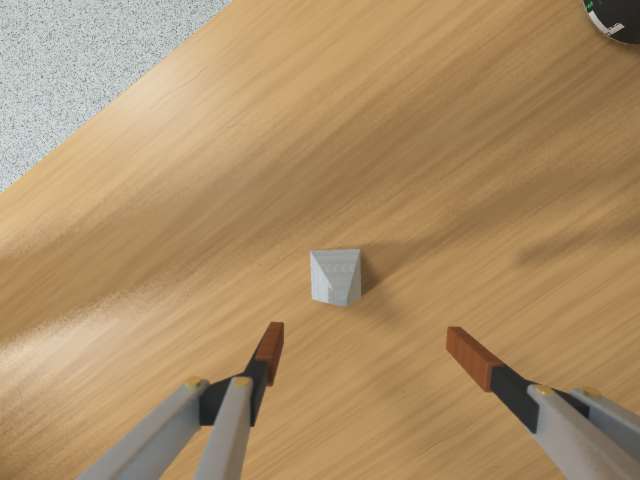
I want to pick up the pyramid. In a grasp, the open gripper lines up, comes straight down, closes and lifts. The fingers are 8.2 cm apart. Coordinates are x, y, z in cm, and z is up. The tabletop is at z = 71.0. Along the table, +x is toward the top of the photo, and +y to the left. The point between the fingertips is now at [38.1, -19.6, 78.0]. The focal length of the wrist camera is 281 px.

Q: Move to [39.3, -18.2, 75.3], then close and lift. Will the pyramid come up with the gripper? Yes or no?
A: Yes

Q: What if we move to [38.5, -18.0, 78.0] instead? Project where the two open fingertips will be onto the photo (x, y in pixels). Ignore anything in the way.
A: [251, 325] and [414, 330]

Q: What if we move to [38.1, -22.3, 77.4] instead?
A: [336, 329] and [492, 333]
